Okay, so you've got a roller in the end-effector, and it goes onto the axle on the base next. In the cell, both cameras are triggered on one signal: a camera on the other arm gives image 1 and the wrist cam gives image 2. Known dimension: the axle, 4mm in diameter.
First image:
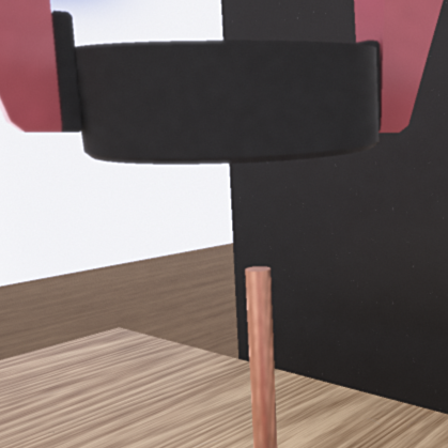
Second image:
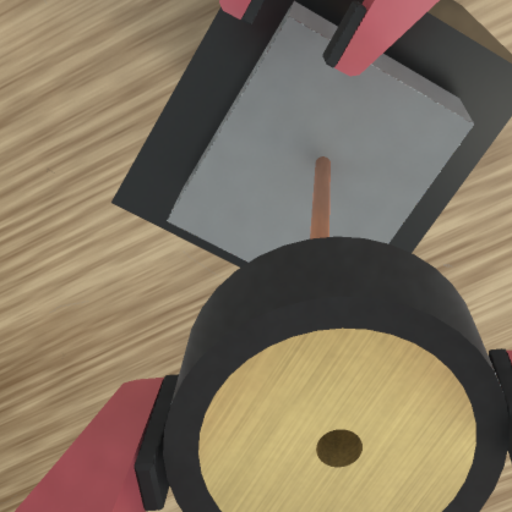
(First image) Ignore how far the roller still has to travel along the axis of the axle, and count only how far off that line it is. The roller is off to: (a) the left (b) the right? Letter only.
a

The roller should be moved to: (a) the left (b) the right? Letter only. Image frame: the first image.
b

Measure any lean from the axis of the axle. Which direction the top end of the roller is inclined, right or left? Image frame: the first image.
It is inclined to the left.

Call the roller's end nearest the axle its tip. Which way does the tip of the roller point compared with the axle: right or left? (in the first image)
Right

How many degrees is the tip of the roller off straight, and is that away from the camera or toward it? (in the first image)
3.2°, away from the camera

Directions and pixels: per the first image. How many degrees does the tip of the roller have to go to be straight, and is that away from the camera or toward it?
3.2°, toward the camera

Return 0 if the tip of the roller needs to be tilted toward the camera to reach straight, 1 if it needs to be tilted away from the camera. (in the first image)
0

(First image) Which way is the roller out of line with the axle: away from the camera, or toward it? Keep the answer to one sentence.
It is out of line toward the camera.
